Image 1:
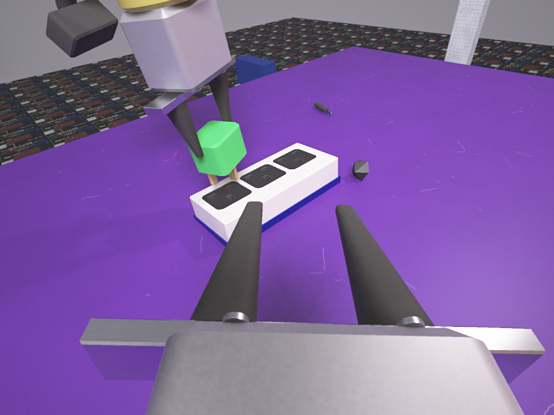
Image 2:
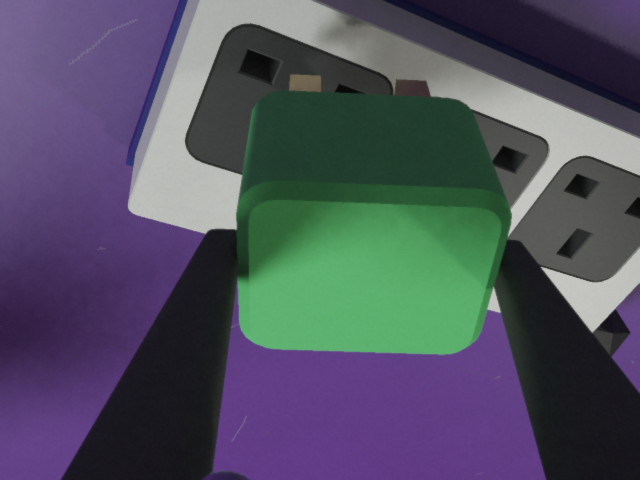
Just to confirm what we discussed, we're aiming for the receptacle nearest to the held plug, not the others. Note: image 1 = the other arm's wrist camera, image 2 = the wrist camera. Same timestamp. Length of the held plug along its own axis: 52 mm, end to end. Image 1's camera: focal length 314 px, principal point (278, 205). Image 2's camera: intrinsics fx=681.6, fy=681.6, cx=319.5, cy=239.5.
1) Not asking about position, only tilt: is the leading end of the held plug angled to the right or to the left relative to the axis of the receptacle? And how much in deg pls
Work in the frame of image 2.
Right, 7.0°

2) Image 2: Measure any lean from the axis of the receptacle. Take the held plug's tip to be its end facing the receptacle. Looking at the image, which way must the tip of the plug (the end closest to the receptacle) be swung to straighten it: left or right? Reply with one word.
left

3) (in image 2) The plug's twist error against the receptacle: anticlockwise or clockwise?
The twist error is anticlockwise.

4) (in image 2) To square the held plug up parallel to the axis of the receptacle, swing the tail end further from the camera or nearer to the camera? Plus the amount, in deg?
Further, 2.5°

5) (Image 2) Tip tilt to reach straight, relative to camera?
2.5° toward the camera.

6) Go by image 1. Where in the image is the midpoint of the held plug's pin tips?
(228, 177)

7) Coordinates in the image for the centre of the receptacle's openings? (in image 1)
(226, 194)

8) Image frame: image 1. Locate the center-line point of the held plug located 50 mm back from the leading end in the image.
(213, 133)

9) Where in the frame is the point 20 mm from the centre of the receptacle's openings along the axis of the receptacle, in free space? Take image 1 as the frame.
(222, 177)

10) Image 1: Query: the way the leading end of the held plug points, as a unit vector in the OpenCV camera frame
[0.17, 0.73, 0.67]

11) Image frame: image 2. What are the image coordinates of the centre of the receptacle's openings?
(289, 119)

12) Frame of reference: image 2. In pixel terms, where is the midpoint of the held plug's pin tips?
(353, 125)

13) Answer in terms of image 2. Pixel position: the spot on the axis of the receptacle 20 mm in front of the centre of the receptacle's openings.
(298, 165)

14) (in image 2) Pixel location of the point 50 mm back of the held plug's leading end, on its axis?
(367, 276)

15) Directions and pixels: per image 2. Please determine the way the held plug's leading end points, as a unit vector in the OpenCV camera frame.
[0.00, -0.62, 0.79]

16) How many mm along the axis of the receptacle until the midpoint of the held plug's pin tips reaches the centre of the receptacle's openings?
11 mm

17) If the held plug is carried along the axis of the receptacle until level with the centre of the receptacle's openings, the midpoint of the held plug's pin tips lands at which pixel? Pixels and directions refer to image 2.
(345, 102)

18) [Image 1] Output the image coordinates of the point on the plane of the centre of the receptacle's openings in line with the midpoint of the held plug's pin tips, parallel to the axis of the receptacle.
(230, 186)

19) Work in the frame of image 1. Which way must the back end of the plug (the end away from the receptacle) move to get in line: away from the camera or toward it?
Away from the camera

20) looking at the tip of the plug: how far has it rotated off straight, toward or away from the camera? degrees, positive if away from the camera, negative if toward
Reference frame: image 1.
+5.3°
